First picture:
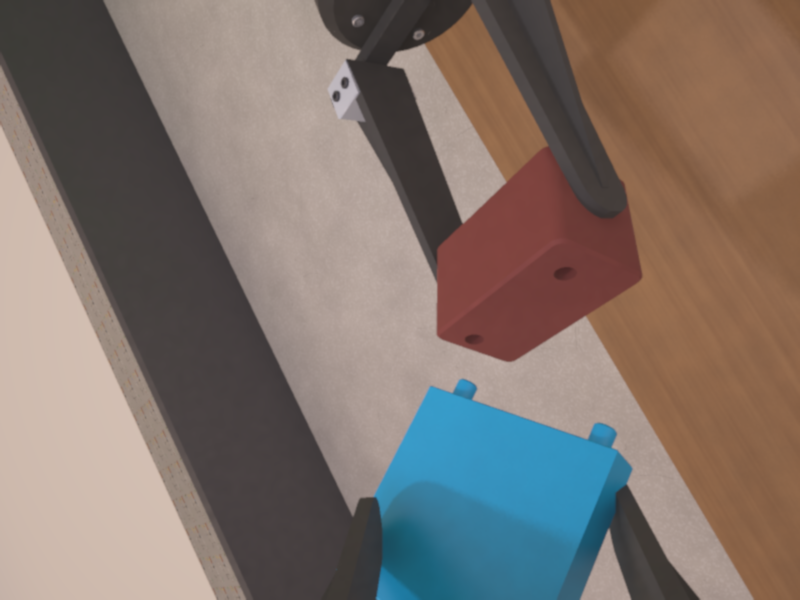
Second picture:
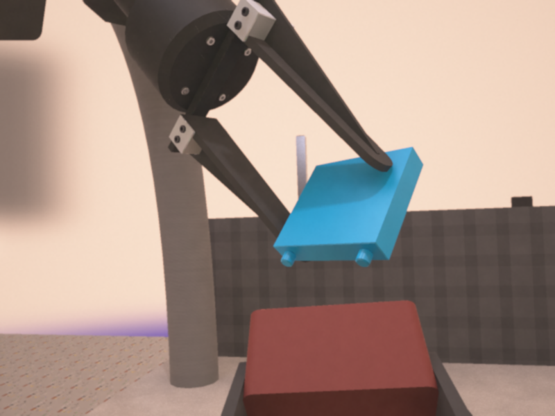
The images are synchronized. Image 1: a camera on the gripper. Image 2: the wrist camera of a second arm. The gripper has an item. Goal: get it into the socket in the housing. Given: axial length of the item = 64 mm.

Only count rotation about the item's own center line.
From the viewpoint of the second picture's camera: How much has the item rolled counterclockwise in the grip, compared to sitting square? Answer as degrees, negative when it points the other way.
-28
